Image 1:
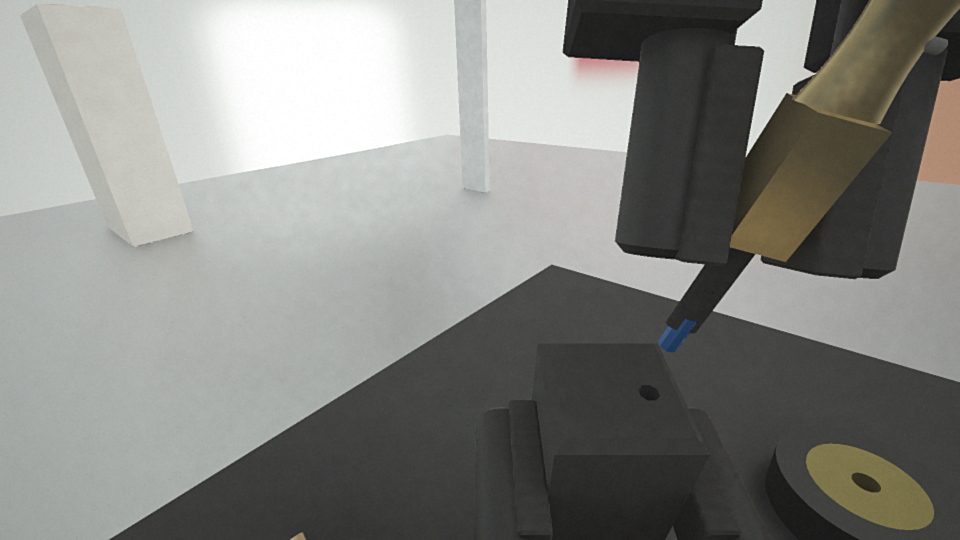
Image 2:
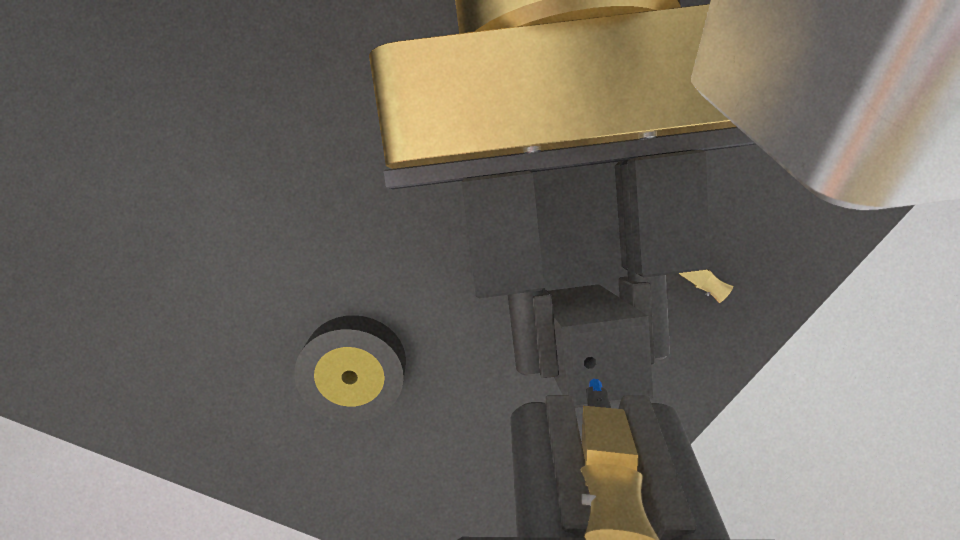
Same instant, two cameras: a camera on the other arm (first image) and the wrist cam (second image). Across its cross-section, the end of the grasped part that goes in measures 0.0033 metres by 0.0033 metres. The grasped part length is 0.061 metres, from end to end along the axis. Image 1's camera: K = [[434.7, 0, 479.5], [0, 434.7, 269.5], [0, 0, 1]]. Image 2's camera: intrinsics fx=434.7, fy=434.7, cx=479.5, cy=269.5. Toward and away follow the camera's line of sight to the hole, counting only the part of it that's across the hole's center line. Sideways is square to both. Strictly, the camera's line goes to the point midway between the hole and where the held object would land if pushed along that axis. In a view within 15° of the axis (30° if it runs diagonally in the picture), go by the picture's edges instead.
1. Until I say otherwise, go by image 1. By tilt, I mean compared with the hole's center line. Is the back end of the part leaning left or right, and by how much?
Right, 12°
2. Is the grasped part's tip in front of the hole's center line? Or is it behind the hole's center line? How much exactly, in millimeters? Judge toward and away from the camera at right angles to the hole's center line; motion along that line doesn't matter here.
2.6 mm behind
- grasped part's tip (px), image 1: (667, 345)
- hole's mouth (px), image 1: (648, 392)
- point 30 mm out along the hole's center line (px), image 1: (692, 264)
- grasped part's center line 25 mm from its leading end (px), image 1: (747, 234)
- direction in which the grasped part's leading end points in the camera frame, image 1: [-0.21, 0.77, 0.61]
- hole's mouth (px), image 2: (590, 362)
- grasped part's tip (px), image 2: (595, 384)
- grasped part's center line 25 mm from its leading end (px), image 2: (602, 425)
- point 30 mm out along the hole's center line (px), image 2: (625, 409)
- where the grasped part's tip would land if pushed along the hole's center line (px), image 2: (585, 369)
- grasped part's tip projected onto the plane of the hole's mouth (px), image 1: (654, 384)
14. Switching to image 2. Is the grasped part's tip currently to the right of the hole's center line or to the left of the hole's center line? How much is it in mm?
1.4 mm left
